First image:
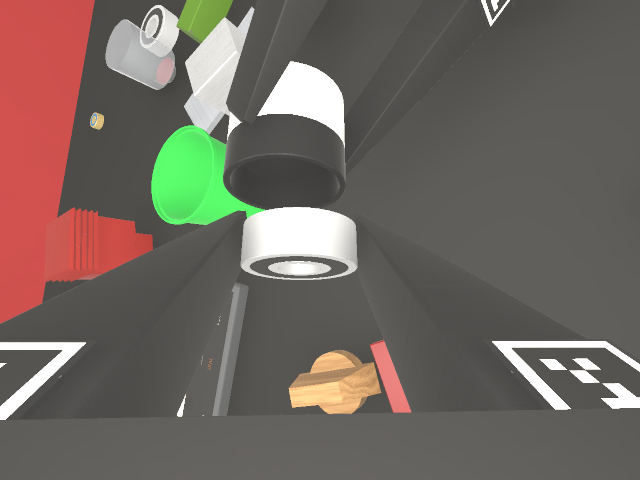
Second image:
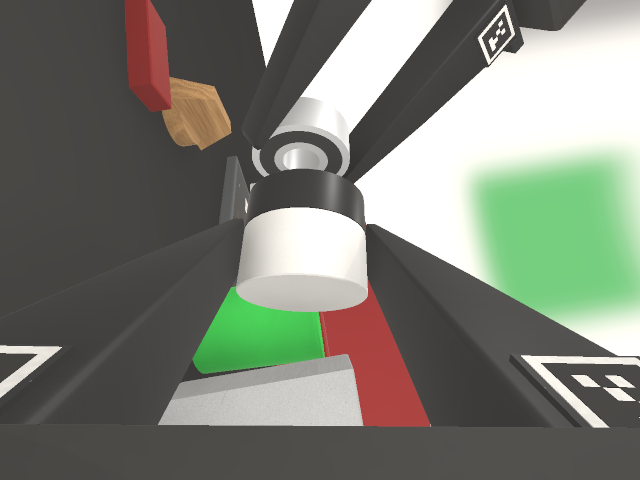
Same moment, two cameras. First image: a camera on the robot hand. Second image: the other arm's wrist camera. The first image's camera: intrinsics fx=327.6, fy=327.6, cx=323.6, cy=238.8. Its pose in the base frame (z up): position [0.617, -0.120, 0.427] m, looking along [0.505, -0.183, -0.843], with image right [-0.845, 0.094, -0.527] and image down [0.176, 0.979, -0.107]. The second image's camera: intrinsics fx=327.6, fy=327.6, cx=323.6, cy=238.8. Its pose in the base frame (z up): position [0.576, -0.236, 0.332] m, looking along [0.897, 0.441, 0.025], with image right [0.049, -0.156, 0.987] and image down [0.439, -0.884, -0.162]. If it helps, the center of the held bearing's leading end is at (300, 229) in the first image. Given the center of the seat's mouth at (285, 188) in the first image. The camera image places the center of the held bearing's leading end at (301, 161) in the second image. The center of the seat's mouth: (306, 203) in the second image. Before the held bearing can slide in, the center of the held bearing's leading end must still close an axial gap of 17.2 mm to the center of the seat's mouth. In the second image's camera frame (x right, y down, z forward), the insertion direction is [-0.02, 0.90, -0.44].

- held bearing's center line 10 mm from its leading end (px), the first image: (299, 256)
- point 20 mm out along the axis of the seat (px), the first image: (283, 237)
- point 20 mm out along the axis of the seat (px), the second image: (308, 164)
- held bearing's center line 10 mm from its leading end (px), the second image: (302, 142)
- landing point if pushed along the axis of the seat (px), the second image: (299, 196)
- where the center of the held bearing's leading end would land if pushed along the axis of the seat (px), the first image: (301, 187)
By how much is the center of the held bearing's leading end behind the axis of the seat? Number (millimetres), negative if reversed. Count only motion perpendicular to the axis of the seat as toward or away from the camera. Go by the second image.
-5
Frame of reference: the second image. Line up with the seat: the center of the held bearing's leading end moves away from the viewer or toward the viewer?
away
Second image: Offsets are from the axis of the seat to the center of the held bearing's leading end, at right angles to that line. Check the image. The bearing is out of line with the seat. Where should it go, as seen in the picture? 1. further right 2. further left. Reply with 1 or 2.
1
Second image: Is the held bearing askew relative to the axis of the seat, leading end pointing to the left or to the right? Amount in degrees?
1 degree right
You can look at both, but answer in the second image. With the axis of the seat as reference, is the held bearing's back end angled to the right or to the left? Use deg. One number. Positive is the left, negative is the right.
1
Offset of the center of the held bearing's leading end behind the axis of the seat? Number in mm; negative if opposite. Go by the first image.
-1
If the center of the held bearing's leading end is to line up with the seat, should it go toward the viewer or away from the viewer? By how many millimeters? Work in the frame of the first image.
1 mm away
